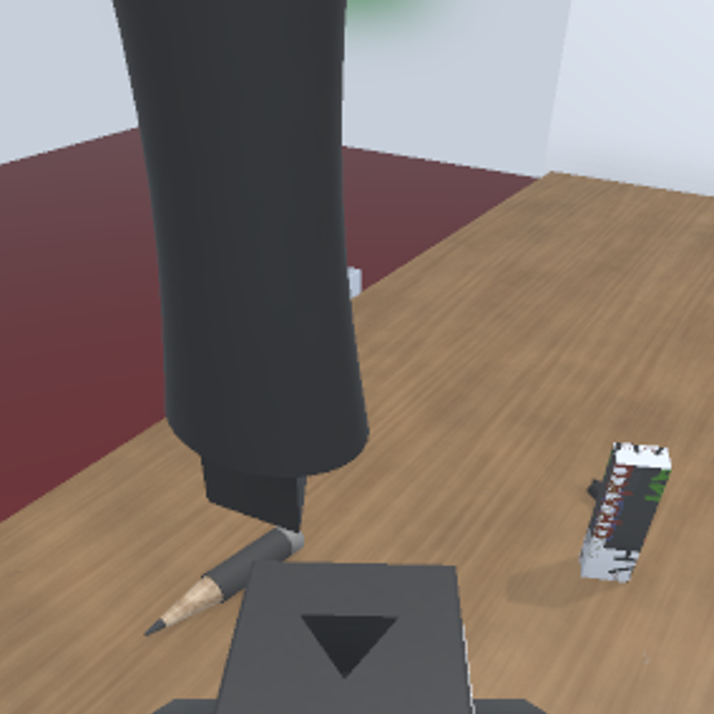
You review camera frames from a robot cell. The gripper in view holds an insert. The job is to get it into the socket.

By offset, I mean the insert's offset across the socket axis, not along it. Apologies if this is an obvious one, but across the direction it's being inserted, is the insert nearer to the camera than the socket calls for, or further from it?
further
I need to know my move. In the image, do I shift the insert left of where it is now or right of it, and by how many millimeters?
Right of it, 4.6 mm
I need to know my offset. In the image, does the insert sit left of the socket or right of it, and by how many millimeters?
Left of it, 4.6 mm
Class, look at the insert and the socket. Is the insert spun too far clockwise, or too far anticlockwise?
anticlockwise
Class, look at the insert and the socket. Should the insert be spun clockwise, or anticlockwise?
clockwise
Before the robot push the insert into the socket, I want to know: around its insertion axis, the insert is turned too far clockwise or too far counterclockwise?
Too far counterclockwise
